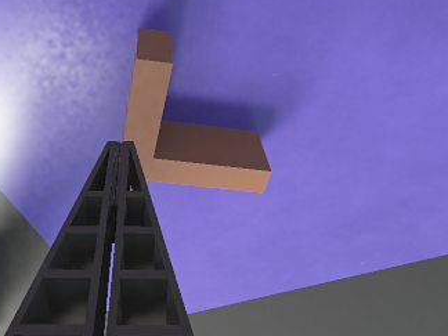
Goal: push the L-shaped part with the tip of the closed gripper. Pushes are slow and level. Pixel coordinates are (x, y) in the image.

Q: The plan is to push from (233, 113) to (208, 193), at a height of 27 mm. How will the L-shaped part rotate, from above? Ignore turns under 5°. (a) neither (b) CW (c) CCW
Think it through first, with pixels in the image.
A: In the image, it goes mostly down.
The center of mass is at (173, 129). Projected to the push's height, it's at (173, 140).
The push's line passes right of the center of mass.
Pushing down, right of the center of mass, turns it clockwise.
Answer: b
